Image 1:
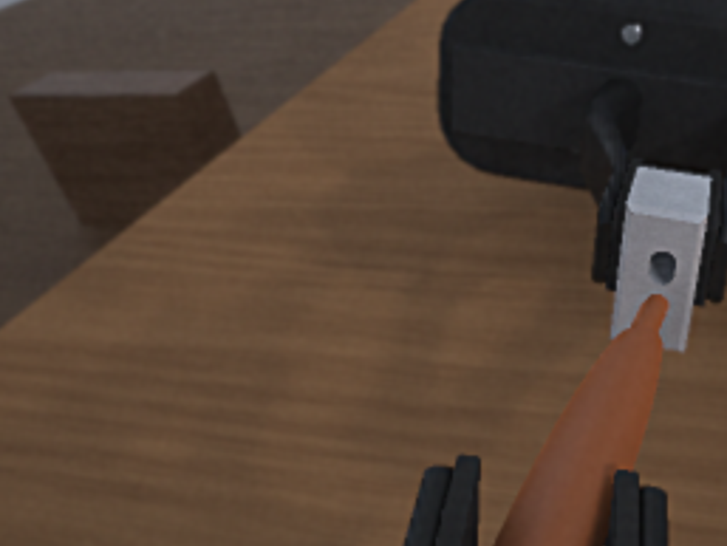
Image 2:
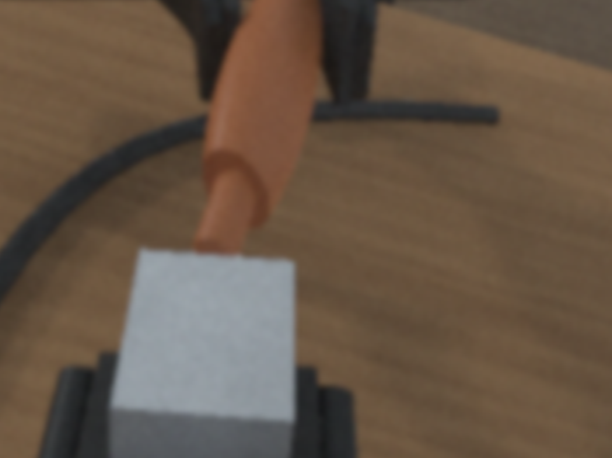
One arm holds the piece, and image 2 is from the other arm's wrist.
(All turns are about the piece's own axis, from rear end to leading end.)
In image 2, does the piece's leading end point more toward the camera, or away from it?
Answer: toward
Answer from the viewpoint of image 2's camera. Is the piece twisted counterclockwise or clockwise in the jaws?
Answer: counterclockwise
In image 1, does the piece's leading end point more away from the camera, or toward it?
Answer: away
